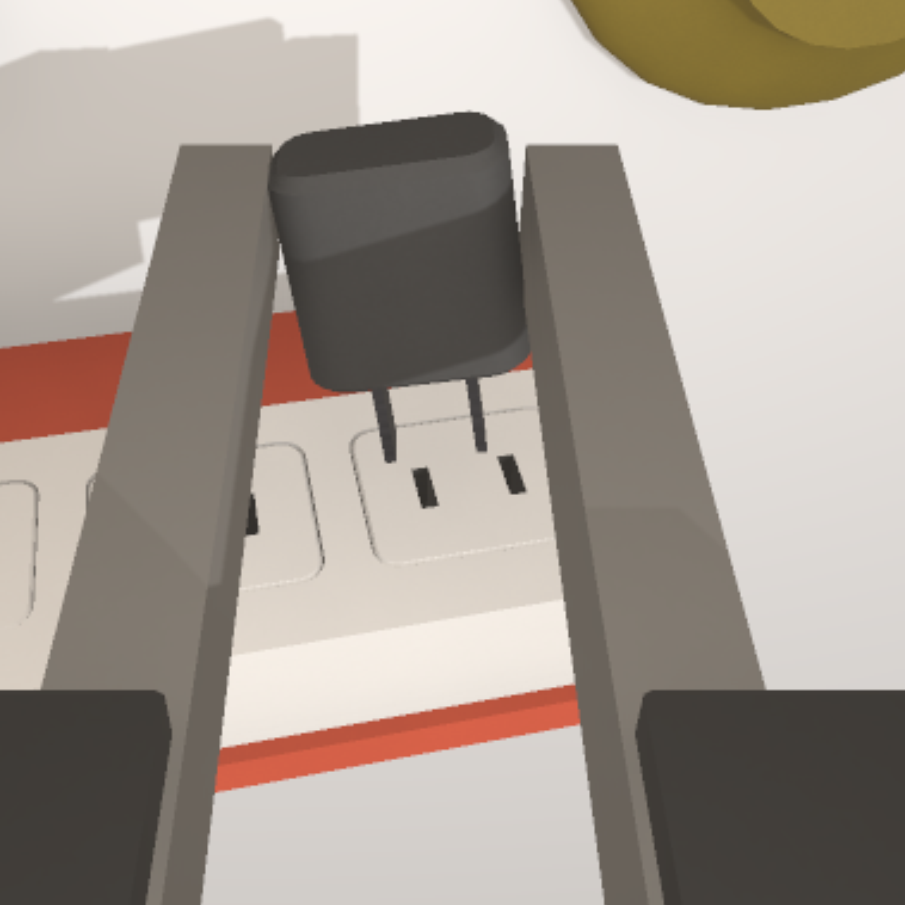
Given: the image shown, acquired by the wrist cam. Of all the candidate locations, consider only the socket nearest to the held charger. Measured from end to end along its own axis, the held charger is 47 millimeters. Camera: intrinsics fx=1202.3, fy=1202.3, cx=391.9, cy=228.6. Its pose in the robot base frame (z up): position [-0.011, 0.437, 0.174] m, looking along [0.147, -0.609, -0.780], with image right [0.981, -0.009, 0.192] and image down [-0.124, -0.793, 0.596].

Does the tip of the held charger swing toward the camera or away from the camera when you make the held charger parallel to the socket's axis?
Away

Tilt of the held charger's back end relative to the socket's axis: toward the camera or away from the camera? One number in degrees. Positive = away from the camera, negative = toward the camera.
6.9
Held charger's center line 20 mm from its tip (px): (416,328)
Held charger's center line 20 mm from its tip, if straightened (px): (439,339)

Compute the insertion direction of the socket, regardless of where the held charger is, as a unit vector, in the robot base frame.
[-0.01, -1.00, 0.00]

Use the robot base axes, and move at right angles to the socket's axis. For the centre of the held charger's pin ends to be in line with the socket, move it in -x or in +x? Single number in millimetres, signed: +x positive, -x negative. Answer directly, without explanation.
4.1
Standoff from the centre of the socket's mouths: 5.0 mm
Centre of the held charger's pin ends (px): (436,444)

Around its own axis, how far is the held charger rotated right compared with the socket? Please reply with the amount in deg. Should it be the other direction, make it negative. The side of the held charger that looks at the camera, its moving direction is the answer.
-11.1
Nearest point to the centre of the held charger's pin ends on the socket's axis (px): (470,456)
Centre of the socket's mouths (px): (468,480)
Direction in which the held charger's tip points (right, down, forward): [0.15, 0.86, 0.49]

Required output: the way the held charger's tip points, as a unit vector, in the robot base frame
[0.11, -0.98, 0.16]
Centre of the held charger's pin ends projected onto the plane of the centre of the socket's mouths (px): (435,468)

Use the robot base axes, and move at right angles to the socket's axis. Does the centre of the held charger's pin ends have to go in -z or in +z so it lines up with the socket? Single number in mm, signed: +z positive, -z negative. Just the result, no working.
3.1

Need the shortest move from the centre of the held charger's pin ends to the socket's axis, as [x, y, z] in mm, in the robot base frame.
[4.1, 0.0, 3.1]

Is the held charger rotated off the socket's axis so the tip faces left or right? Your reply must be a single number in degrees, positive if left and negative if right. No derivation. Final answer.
-9.2

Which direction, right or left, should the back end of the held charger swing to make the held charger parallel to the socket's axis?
Right

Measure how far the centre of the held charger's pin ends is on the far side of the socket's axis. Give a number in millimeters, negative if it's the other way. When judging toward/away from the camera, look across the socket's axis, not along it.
1.9

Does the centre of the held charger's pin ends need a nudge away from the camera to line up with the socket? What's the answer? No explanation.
No

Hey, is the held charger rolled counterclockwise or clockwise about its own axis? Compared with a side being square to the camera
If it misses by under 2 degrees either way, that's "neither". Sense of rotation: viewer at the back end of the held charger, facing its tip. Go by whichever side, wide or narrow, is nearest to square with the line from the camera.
Clockwise
